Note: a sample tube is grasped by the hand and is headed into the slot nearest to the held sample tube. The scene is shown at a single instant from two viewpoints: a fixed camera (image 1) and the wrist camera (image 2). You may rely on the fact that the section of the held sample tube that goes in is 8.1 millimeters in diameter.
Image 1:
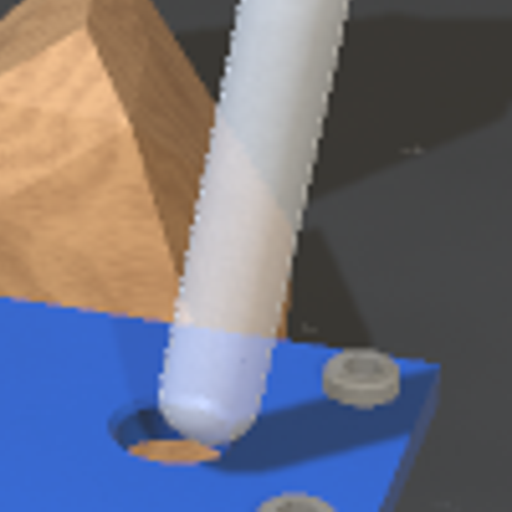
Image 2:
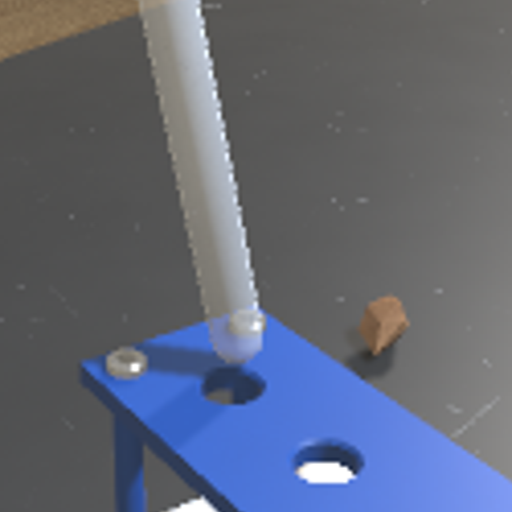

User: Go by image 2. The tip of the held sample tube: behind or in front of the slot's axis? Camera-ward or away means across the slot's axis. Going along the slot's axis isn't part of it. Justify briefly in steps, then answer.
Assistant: Image 2: leading end at [241, 358], slot at [230, 385]
Image 1: leading end at [200, 439], slot at [174, 428]
Let g be the gap along the axis, d the offset away from image 2's camera, and s the offset to the right in image 2
s ≈ 1.5 mm
In image 2 it looks 4.3 mm out along the axis: 0.84 g + 0.55 d = 4.3
In image 1 it looks -0.8 mm out along the axis: 0.86 g - 0.38 d - 0.33 s = -0.8
Solving: g = 1.9 mm, d = 5.0 mm
Answer: Behind

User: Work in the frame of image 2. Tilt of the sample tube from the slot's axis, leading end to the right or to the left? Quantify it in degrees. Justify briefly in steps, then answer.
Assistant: Leading end at [241, 358]
50 mm back along its center line: [179, 53]
If it were straight, that would be at [250, 47]
The difference has a component of 71.4 px to the left
At about 7.17 px/mm, that's 71.4 / 7.17 = 10.0 mm
Its top leans asin(10.0 / 50) = 12° that way, so its leading end points to the right
Answer: 12° right

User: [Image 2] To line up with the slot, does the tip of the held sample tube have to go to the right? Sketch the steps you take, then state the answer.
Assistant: Leading end at [241, 358], slot at [230, 385]
Gap along the axis ≈ 1.9 mm
Pushed straight in, it lands at [241, 368]
Its miss has a component of 9.7 px to the right
Scale that way ≈ 6.41 px/mm
Offset = 9.7 / 6.41 = 1.5 mm
Answer: No
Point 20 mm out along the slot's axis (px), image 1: [185, 206]
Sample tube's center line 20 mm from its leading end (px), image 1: [250, 204]
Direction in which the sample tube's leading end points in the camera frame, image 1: [-0.18, 0.84, 0.51]
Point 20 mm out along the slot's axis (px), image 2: [234, 269]
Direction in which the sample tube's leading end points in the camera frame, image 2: [0.20, 0.90, 0.39]
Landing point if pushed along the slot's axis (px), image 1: [199, 459]

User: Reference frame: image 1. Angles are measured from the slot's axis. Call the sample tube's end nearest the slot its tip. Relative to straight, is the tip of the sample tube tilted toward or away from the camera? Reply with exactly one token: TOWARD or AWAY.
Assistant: TOWARD

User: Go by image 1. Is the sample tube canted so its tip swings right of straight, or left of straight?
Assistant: Left

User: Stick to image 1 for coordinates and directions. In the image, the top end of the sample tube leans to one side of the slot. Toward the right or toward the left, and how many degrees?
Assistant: Toward the right, 9°

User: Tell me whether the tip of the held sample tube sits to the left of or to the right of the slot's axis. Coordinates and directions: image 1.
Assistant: Right
